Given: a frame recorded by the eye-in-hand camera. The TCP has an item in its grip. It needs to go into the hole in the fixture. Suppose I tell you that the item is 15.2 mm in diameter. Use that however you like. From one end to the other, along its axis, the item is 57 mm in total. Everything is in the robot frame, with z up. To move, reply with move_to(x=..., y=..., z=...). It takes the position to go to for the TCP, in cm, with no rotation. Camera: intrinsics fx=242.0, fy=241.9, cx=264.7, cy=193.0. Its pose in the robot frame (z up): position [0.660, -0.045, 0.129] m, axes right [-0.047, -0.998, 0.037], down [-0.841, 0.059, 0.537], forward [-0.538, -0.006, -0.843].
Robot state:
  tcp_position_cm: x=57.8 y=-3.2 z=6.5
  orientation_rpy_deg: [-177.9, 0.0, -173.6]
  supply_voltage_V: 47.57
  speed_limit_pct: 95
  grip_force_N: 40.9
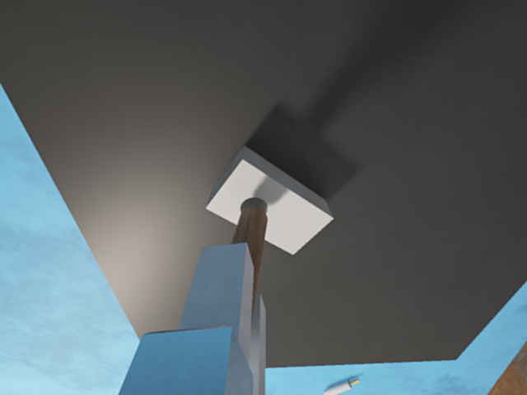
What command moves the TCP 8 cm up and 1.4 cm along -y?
move_to(x=57.8, y=-4.6, z=14.5)

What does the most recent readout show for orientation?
[-177.9, 0.0, -173.6]

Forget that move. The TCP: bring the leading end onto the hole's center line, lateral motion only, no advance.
move_to(x=57.8, y=-3.2, z=6.5)
